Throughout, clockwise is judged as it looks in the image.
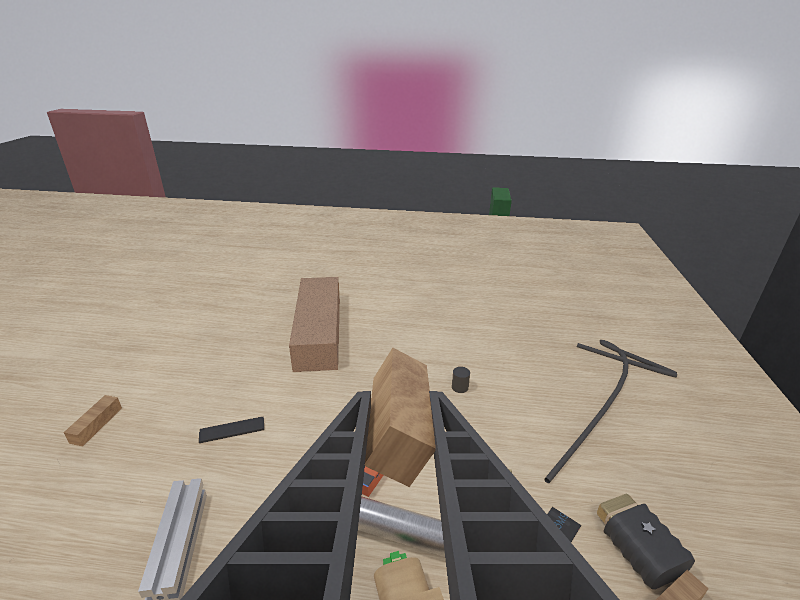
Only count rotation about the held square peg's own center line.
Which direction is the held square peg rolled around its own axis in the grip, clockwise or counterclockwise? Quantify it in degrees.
30 deg clockwise
